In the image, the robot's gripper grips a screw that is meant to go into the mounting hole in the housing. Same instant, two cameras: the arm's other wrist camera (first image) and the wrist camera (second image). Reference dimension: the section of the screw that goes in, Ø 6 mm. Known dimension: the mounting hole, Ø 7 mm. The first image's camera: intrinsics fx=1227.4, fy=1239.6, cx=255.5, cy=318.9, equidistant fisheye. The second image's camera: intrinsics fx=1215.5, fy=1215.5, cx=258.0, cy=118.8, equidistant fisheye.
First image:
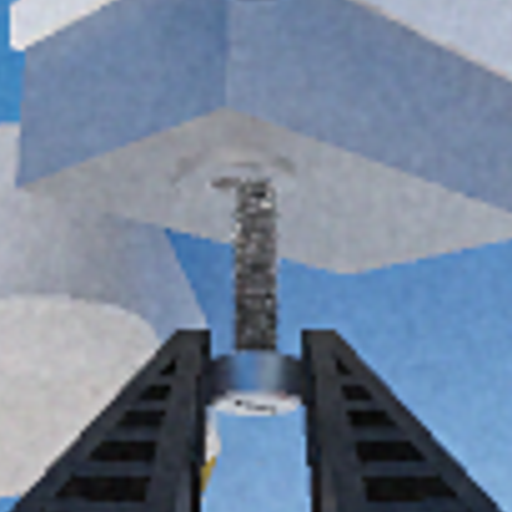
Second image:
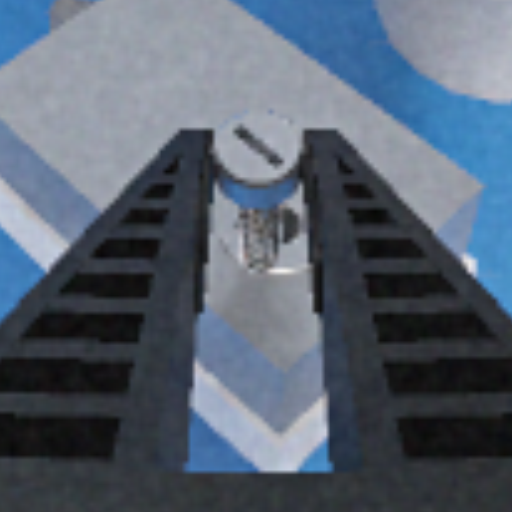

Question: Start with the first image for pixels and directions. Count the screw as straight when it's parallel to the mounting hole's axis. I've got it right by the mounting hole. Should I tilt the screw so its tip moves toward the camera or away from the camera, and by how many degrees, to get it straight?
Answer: Tip toward the camera, 4.7°
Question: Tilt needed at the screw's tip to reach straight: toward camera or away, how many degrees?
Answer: Toward, 4.7°
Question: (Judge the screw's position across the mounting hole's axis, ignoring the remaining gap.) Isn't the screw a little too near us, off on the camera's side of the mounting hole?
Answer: Yes
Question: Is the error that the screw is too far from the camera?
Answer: No
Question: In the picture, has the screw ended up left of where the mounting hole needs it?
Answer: No
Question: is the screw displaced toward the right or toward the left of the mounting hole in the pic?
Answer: toward the right
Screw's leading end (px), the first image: (256, 186)
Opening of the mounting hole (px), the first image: (235, 186)
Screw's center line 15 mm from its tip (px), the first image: (256, 297)
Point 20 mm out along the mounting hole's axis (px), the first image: (233, 331)
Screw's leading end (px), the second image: (258, 255)
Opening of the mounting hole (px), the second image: (277, 222)
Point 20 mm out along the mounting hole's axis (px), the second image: (280, 140)
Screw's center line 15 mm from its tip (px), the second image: (258, 203)
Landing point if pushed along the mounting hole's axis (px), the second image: (258, 263)
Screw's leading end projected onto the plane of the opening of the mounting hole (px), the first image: (256, 169)
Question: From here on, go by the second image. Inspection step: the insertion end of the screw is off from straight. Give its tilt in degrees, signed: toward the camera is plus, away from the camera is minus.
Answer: -4.7°
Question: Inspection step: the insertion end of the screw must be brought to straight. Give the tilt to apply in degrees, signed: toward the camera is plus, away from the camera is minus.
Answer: 4.7°
